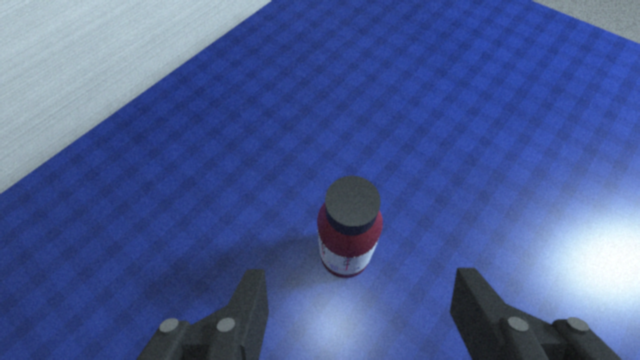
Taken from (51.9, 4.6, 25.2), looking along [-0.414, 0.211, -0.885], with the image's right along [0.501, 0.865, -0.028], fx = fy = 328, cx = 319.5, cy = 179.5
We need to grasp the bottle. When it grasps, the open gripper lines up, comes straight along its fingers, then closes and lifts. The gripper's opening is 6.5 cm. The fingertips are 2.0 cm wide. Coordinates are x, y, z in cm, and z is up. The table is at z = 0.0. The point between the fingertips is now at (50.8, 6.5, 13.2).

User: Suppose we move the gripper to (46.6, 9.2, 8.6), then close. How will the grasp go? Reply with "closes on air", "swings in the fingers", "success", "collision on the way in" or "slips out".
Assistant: success
